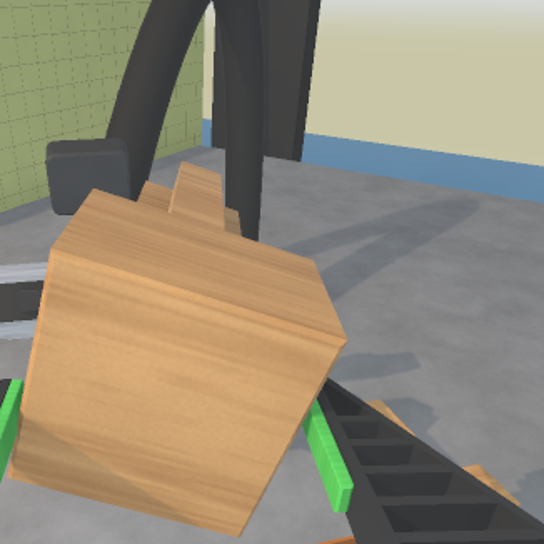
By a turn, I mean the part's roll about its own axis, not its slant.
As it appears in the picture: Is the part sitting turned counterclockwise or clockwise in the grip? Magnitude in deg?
clockwise, 17°
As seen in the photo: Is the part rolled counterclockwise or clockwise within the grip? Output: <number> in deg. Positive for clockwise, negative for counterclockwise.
17
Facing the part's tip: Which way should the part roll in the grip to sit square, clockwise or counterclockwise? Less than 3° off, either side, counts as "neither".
clockwise
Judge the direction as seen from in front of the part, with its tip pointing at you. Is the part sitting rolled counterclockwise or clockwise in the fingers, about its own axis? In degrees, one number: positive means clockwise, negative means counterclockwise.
-17
